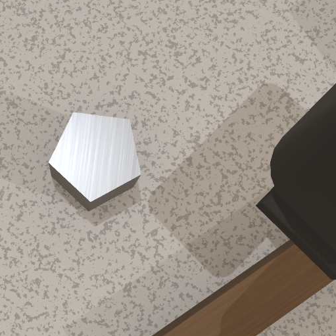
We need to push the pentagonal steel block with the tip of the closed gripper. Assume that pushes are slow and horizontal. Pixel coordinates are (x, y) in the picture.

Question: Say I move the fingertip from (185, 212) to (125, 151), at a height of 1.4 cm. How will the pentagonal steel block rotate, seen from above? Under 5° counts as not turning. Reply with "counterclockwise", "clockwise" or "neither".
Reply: counterclockwise
